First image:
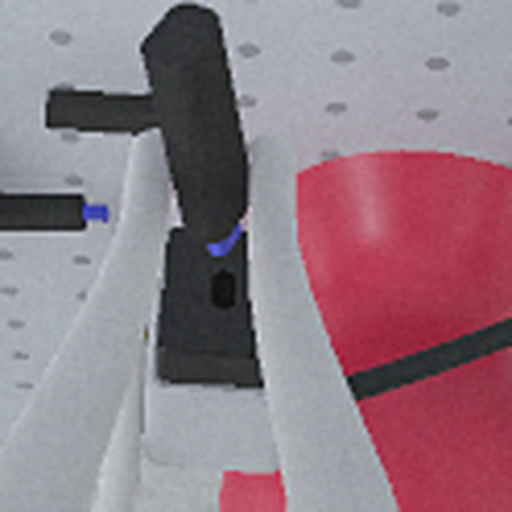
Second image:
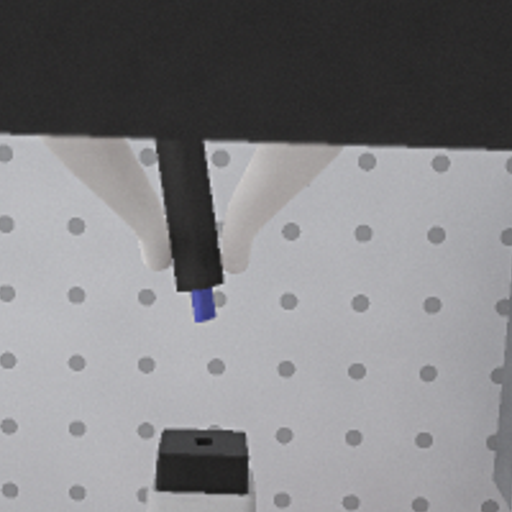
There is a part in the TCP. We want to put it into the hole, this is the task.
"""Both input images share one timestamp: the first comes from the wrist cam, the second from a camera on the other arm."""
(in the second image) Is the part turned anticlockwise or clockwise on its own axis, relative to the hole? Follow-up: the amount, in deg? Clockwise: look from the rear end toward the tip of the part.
Unclear from this view: somewhere between 34° clockwise and 4° clockwise. I'd look again from closer, or from another side.
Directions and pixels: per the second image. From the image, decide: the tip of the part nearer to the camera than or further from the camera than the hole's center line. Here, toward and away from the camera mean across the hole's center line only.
nearer
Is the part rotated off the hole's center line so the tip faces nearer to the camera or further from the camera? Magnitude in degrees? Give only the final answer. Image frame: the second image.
further, 1°
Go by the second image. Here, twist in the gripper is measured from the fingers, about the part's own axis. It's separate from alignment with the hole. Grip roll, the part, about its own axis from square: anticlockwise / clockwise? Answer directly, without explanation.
clockwise
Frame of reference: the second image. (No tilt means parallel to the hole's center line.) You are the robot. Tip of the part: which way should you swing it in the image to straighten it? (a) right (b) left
b
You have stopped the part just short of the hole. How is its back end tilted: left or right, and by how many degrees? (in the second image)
Left, 10°
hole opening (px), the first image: (224, 288)
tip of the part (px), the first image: (225, 239)
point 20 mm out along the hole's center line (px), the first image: (230, 188)
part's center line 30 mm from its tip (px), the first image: (186, 61)
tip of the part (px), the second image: (205, 319)
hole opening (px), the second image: (203, 441)
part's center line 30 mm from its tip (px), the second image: (180, 148)
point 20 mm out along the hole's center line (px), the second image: (207, 332)
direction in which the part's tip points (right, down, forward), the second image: [0.14, 0.99, 0.00]
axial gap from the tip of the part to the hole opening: 2.36 cm
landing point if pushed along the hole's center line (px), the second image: (201, 456)
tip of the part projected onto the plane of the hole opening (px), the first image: (218, 360)
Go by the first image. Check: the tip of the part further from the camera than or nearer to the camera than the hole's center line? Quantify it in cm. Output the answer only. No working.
nearer, 1.02 cm
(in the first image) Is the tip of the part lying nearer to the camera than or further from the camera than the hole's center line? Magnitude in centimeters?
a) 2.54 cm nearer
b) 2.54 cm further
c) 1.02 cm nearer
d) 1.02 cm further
c
